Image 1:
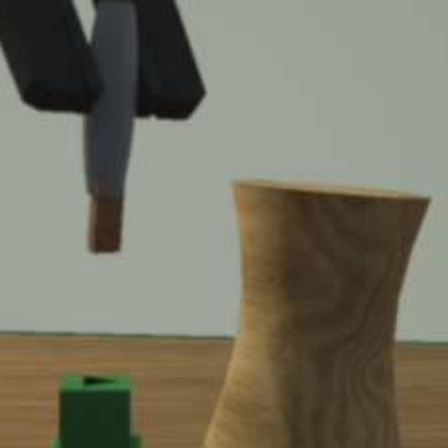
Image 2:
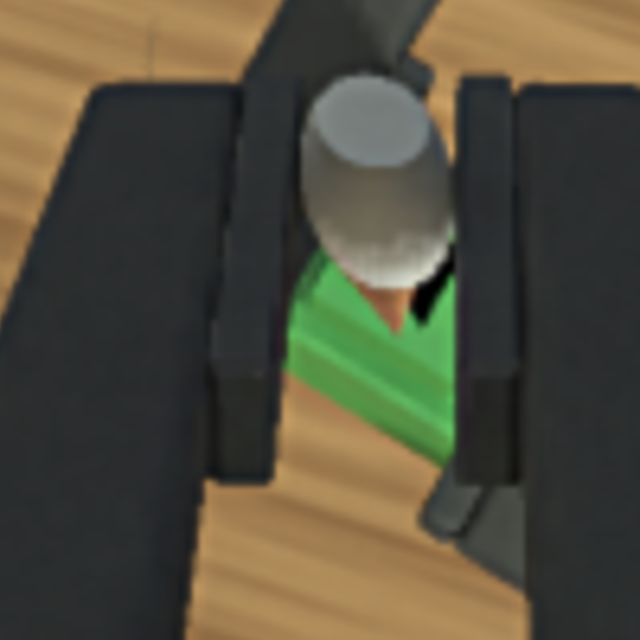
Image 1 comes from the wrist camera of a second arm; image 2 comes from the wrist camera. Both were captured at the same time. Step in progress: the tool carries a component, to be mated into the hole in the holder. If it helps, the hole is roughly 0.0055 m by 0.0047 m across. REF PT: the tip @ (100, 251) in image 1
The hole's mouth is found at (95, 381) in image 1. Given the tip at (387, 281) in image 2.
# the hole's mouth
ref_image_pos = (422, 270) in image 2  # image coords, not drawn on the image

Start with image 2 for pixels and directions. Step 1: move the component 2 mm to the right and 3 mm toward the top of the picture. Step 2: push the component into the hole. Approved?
No. Swing the component's tail end 3° to the right and 3° toward the bottom of the picture, pivoting on its tip. Twist it 12° clockwise, as seen from its tail end. Then make that move, and push it straight in.
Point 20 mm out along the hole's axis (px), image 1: (95, 227)
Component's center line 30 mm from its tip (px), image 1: (115, 20)
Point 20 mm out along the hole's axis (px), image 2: (438, 207)
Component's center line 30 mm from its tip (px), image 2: (373, 134)
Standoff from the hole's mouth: 16 mm
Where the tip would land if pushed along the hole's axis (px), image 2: (378, 326)
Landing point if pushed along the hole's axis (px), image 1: (100, 373)
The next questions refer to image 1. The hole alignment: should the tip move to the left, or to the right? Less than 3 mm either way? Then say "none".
none
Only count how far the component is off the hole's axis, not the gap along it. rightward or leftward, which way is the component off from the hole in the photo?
rightward
